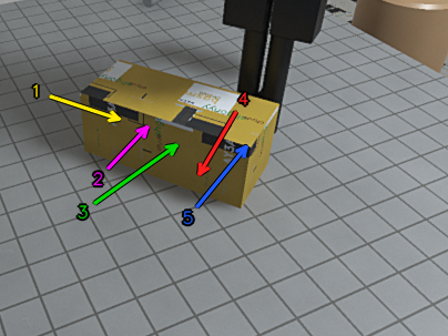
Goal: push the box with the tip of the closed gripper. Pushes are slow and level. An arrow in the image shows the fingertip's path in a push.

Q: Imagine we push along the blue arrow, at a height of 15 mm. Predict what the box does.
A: It slides, and turns counterclockwise by about 35° (seen from above).
